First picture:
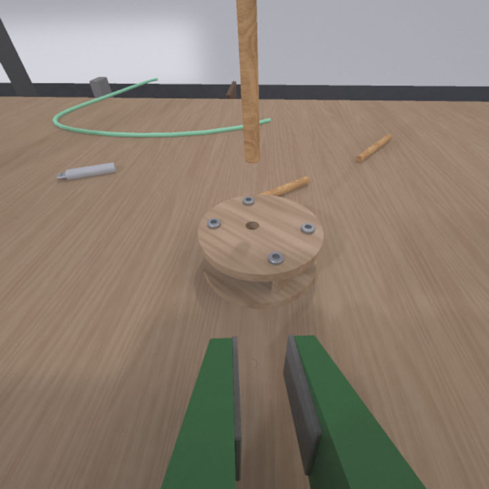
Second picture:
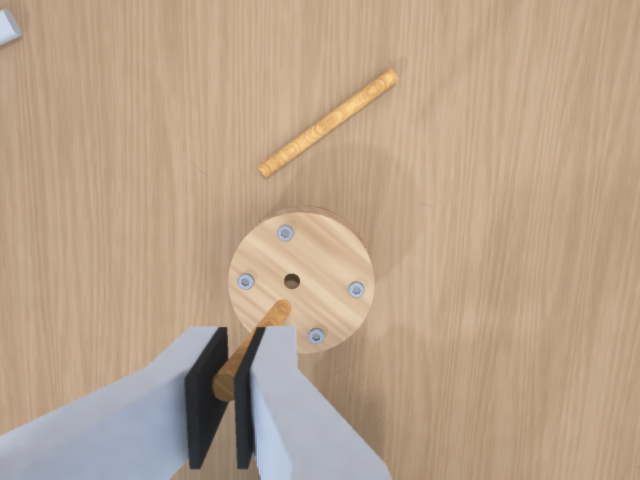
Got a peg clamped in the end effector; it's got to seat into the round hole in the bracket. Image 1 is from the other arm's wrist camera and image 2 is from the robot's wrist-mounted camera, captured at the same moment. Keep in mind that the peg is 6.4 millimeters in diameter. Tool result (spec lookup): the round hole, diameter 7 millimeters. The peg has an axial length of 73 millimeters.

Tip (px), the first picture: x=252, y=161
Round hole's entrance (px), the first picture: x=252, y=225
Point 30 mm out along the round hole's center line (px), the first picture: x=252, y=170
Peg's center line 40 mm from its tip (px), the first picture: x=247, y=39
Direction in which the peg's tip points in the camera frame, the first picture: [0.05, 0.81, 0.58]
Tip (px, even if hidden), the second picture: x=282, y=307
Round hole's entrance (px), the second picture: x=292, y=281
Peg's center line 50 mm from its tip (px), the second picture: x=251, y=351
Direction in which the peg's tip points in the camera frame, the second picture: [0.05, -0.05, 1.00]
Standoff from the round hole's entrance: 34.0 mm
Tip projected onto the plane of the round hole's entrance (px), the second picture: x=291, y=281
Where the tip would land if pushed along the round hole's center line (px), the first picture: x=252, y=225
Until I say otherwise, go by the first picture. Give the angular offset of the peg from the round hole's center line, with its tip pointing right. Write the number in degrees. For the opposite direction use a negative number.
3
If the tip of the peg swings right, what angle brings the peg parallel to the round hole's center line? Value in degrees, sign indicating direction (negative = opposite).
-3
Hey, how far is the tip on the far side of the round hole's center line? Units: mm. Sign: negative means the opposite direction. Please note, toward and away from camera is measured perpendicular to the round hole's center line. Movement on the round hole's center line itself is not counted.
0.1
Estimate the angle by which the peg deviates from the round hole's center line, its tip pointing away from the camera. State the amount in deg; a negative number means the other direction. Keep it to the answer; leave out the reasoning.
-7
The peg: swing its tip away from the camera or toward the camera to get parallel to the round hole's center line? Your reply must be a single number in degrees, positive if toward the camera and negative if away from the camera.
-7
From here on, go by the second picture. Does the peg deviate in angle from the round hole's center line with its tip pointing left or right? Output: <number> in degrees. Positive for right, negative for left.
5
